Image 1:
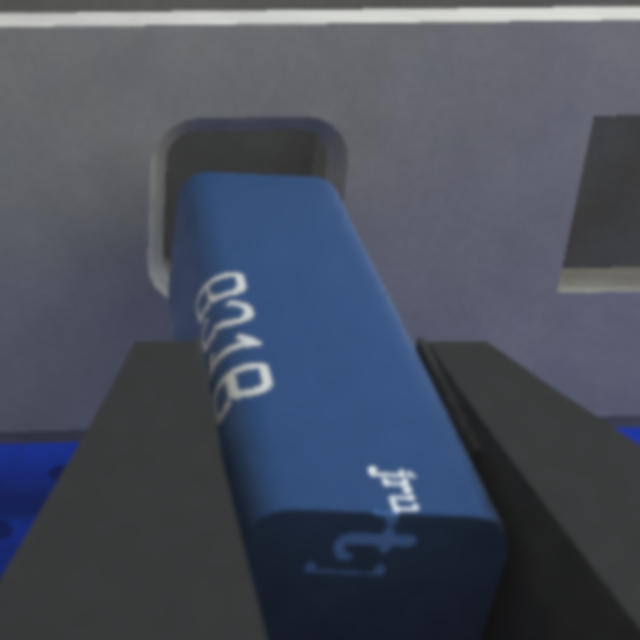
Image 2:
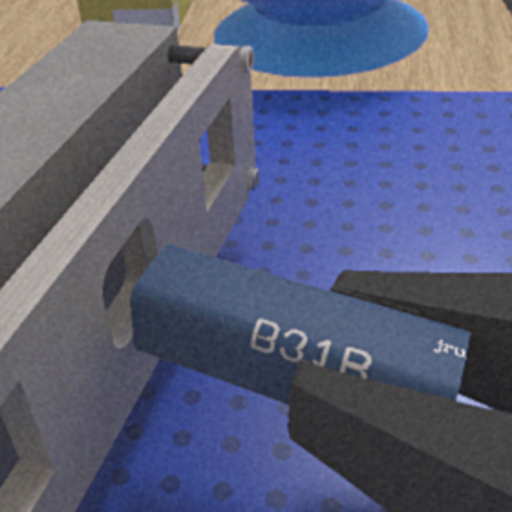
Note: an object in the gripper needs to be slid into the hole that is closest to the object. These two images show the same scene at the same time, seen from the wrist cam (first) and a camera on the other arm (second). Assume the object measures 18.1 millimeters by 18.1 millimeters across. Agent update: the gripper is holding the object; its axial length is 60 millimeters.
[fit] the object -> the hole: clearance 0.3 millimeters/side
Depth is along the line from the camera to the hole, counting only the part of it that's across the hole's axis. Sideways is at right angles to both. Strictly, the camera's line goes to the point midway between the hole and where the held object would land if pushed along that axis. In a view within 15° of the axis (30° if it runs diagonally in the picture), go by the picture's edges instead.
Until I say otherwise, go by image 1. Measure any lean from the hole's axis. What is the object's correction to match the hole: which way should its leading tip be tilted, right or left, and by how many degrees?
Left, 4 degrees
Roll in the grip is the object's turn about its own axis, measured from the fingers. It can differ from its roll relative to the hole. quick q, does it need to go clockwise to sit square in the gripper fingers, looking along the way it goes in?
no
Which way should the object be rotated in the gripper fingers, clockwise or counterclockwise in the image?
Counterclockwise
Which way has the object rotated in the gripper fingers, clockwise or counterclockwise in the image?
Clockwise
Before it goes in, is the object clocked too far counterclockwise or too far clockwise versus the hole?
clockwise
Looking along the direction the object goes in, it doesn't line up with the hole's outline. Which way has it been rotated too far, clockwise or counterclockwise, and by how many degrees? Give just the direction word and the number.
clockwise 3
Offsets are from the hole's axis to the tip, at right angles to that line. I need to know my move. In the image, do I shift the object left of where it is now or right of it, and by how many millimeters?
Right of it, 1.3 mm
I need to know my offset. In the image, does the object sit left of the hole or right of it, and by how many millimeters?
Left of it, 1.3 mm
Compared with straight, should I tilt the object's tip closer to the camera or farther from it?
Farther from the camera.
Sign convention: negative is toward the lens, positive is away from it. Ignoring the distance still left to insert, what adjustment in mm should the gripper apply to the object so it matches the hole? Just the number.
-2.5
